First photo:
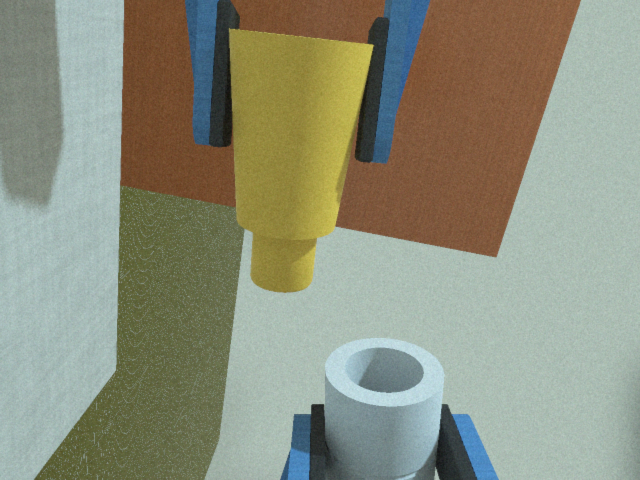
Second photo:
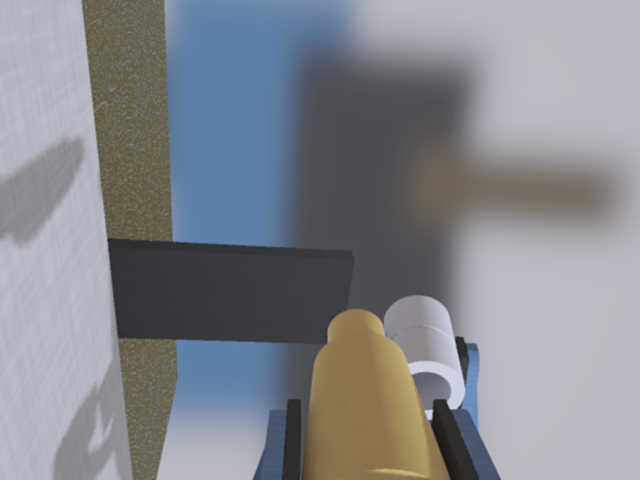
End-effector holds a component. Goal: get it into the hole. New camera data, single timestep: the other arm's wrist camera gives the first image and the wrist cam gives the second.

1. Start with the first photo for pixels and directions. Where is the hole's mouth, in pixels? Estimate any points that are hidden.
(383, 368)
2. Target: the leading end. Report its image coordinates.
(281, 279)
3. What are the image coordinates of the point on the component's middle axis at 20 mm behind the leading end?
(289, 184)
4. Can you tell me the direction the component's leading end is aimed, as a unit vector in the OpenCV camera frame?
[-0.10, 0.93, 0.36]
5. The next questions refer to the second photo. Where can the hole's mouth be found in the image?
(425, 391)
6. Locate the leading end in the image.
(355, 330)
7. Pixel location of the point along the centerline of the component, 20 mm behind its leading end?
(363, 395)
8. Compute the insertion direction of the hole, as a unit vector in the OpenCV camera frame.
[0.09, -0.46, 0.88]
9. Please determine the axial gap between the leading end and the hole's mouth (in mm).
6.3 mm
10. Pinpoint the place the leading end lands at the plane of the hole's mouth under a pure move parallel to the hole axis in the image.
(356, 314)
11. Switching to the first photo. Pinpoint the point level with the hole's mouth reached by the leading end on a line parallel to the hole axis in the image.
(282, 306)
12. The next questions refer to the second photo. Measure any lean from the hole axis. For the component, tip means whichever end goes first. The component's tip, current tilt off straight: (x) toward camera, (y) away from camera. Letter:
x
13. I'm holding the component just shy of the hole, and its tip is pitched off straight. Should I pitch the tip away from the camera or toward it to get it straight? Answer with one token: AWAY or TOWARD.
AWAY
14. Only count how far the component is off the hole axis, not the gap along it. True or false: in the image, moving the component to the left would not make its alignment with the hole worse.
False
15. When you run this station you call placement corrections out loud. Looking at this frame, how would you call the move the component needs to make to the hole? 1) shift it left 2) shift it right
2
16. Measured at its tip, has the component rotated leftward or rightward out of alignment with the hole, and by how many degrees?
Leftward, 6°
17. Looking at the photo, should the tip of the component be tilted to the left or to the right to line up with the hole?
To the right.
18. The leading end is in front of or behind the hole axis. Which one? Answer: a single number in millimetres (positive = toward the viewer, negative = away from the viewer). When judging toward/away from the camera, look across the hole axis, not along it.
24.6
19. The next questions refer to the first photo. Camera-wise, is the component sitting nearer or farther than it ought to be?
farther
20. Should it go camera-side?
Yes.
